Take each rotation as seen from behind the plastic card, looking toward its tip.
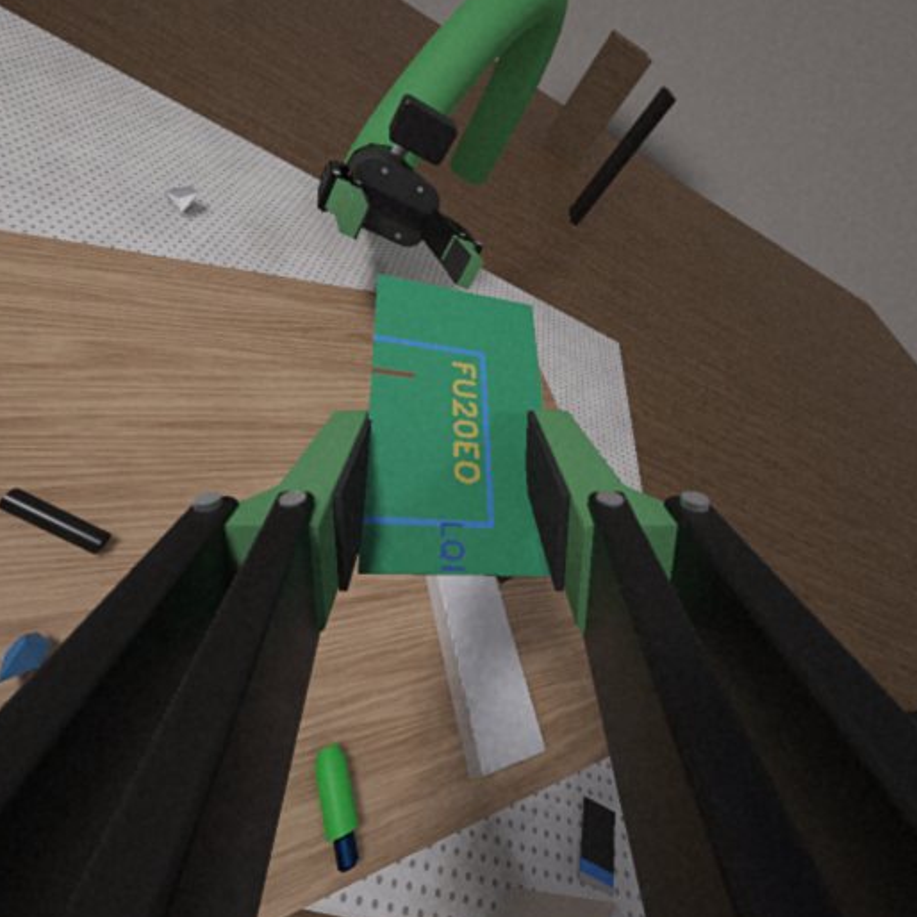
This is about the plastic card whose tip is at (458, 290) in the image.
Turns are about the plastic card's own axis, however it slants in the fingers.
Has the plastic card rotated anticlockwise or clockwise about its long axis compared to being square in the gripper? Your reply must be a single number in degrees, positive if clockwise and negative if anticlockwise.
20
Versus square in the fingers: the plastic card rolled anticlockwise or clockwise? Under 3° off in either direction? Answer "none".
Clockwise
